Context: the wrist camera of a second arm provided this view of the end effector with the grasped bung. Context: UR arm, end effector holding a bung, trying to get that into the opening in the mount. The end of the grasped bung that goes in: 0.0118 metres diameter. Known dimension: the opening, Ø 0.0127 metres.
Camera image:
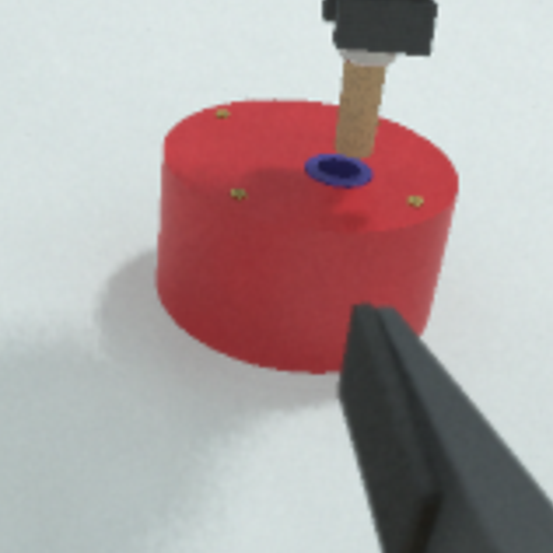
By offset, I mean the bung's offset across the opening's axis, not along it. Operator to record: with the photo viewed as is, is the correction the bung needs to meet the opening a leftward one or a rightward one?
Leftward
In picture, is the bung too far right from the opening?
Yes
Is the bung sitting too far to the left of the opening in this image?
No
